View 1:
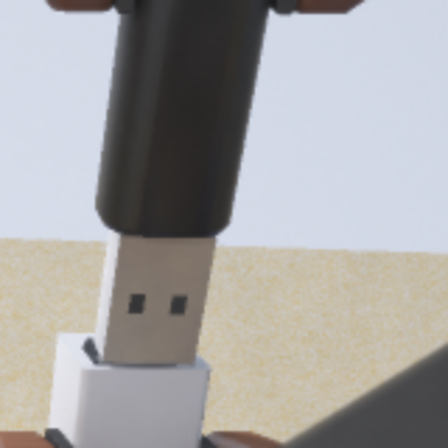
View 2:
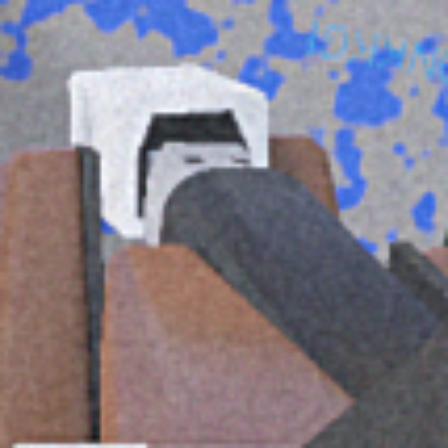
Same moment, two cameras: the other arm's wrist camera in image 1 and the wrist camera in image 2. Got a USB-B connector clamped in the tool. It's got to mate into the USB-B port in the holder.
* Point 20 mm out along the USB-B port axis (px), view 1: (159, 127)
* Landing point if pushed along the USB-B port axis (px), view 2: (194, 187)
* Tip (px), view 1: (139, 348)
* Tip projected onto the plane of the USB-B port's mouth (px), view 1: (138, 356)
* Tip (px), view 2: (197, 189)
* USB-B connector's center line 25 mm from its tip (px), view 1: (184, 65)
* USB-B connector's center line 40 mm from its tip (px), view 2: (341, 363)
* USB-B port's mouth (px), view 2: (192, 164)
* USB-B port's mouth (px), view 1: (131, 350)
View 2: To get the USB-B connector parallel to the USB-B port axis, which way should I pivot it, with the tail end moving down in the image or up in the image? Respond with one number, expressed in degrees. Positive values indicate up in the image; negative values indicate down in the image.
7
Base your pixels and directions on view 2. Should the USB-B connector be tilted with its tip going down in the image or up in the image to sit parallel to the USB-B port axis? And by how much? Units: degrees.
Down, 7 deg
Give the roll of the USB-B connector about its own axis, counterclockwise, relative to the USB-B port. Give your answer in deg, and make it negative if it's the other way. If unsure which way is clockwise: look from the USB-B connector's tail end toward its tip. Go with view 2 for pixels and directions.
-4
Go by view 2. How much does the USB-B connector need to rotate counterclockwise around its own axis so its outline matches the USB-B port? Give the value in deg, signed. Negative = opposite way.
4
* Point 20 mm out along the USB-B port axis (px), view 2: (257, 203)
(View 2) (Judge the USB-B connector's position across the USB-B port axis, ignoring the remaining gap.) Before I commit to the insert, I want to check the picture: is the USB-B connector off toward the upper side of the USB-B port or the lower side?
It's off toward the lower side in the picture.
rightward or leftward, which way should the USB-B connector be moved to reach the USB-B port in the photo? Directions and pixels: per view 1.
leftward
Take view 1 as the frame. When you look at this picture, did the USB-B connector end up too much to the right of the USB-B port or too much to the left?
right
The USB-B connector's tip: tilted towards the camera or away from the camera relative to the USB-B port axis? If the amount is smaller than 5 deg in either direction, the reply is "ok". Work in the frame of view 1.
Away
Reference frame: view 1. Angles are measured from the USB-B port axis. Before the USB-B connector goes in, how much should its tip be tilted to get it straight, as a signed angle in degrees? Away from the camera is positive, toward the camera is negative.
-6°
